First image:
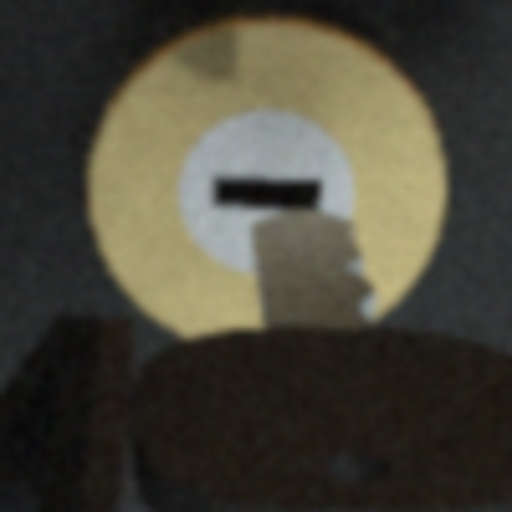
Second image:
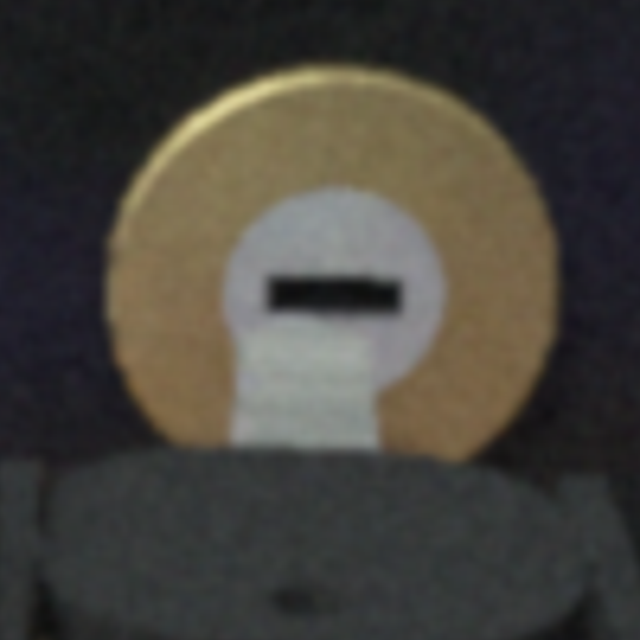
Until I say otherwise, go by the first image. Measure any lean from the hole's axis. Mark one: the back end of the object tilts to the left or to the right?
right
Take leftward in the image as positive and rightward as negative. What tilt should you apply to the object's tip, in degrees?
-2°
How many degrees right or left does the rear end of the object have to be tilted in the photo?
2° left.
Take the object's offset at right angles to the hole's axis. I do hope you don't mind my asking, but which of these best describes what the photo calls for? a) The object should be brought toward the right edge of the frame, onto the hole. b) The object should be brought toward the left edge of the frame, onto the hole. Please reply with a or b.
b
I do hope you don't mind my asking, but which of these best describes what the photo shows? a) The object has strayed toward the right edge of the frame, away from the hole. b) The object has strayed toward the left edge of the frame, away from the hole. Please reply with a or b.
a
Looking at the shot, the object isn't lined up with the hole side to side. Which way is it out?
Right
